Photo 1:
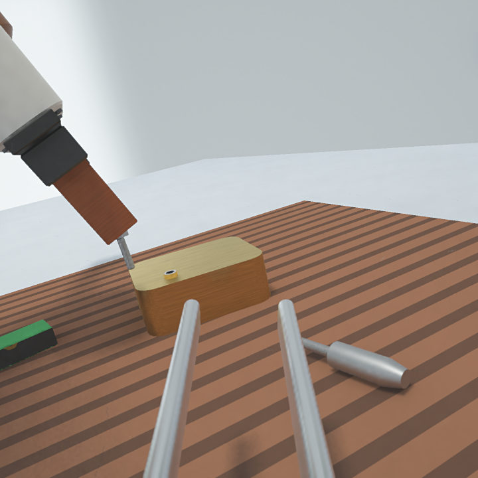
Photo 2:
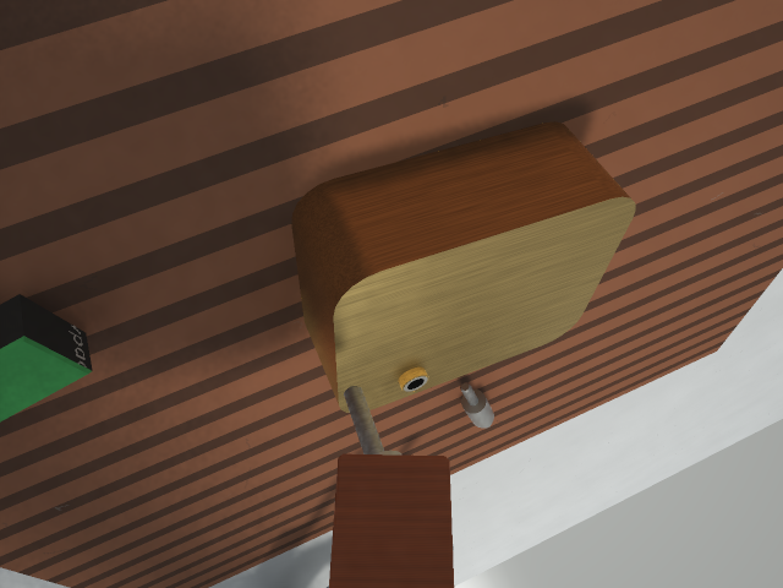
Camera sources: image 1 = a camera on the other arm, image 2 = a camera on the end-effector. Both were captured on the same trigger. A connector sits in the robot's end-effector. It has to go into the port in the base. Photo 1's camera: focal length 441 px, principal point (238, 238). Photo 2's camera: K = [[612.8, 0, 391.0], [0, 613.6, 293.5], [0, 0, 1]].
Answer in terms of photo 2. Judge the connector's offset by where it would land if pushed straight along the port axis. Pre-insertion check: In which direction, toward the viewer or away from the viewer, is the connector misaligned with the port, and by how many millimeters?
Toward the viewer, 19.1 mm
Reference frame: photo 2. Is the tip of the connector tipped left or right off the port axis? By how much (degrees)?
3° right
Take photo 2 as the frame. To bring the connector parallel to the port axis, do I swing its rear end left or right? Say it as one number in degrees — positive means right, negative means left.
3
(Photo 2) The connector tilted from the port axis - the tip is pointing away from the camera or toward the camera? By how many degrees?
7° away
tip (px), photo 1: (131, 269)
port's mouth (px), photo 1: (170, 272)
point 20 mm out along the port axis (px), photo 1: (160, 235)
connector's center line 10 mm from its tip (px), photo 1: (125, 251)
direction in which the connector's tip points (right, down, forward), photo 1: [0.31, 0.93, 0.18]
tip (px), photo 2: (352, 389)
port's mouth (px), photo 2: (415, 383)
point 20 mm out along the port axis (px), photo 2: (452, 457)
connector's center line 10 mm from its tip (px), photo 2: (366, 429)
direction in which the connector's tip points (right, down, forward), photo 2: [-0.32, -0.70, 0.63]
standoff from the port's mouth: 3.1 mm
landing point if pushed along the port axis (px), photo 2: (346, 377)
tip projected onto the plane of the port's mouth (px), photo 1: (133, 274)
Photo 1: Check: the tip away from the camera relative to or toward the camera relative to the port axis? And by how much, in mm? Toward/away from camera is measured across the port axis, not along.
14.3 mm away
